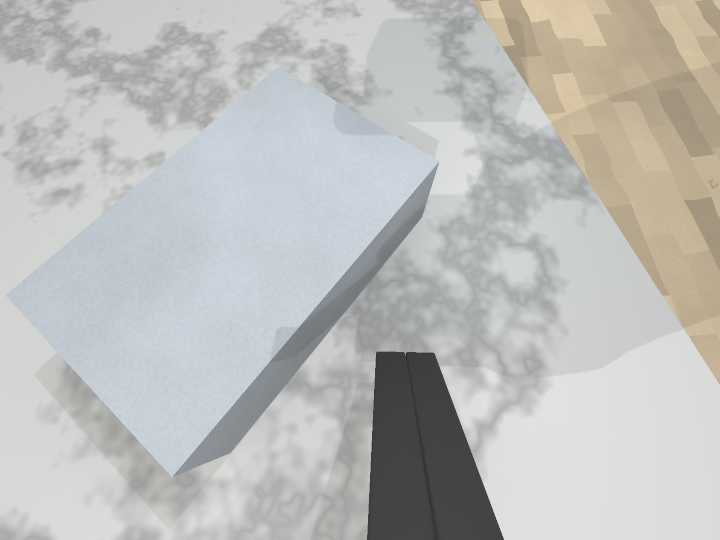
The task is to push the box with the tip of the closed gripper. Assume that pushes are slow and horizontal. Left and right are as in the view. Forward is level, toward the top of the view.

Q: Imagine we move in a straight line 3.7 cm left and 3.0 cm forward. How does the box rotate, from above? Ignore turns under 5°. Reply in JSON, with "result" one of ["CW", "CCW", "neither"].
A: {"result": "neither"}

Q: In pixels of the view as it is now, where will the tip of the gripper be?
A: [274, 267]

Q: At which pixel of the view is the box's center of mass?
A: [255, 248]
